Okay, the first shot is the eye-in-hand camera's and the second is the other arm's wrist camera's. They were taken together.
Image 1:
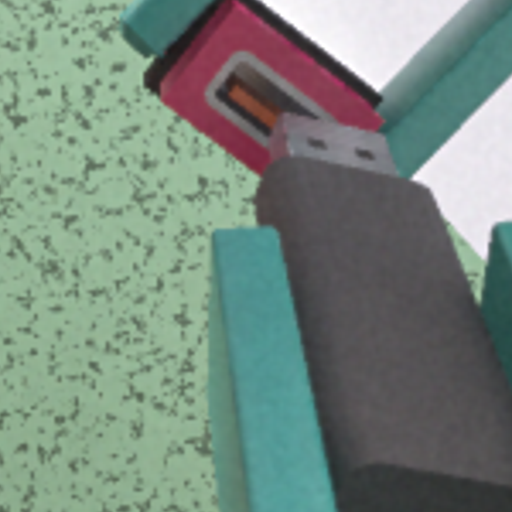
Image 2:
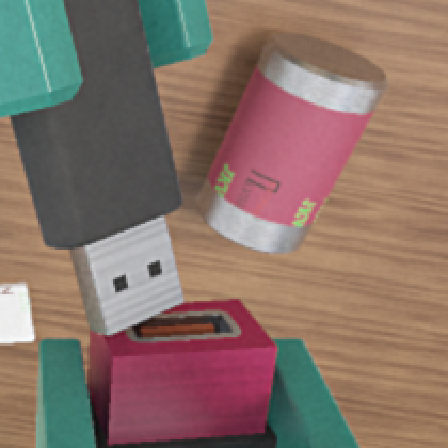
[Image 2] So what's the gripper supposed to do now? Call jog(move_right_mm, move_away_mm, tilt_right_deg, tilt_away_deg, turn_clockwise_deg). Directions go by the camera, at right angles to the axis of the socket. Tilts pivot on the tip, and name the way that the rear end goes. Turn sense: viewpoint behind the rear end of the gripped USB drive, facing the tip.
jog(5.3, 3.2, 17, -9, 22)

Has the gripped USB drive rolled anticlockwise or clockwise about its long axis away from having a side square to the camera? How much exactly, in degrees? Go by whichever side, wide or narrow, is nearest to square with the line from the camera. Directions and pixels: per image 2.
32° anticlockwise

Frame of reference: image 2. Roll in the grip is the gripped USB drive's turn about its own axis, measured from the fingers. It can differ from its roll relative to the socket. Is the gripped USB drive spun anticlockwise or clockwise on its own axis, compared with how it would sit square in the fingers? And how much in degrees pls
16° clockwise

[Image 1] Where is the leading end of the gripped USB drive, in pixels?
(325, 139)

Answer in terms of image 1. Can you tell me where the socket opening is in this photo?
(272, 111)

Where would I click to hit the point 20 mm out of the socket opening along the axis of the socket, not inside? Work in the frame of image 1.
(289, 148)

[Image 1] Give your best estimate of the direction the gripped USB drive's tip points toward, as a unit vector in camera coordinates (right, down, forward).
[-0.03, -0.51, 0.86]

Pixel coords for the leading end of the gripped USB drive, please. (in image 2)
(138, 317)

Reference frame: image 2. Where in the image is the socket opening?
(180, 326)

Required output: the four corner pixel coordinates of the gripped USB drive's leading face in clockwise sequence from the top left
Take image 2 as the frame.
(89, 332), (164, 299), (186, 302), (109, 337)

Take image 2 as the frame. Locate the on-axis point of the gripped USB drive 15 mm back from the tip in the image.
(109, 203)

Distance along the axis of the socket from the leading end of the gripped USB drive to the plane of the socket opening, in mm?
2.4 mm

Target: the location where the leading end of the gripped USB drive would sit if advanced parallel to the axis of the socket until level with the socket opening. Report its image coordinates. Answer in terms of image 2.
(136, 334)

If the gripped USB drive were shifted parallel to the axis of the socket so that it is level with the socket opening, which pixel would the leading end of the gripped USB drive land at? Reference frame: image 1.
(323, 135)

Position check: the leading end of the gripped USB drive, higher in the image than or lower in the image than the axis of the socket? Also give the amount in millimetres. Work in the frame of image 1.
2.6 mm lower

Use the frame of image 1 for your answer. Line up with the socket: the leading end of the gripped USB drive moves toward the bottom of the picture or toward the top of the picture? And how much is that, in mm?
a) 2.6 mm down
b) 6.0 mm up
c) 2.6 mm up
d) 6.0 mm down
c
